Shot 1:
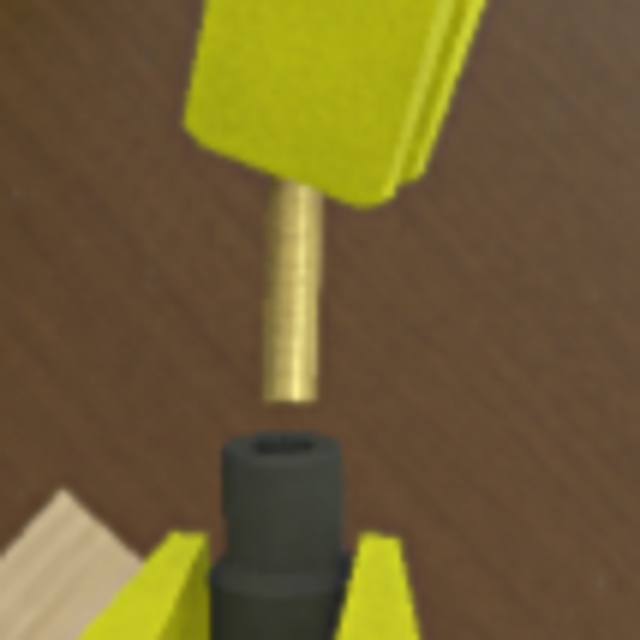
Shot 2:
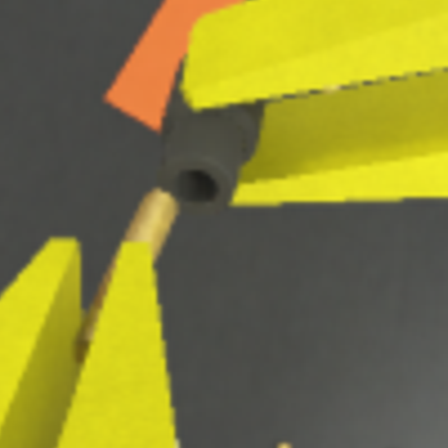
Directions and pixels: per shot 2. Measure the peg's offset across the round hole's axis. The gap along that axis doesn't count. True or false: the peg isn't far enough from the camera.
False
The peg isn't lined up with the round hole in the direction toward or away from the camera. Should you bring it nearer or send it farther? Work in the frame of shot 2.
Nearer
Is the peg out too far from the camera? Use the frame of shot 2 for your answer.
Yes
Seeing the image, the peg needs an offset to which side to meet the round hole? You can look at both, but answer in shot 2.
The right
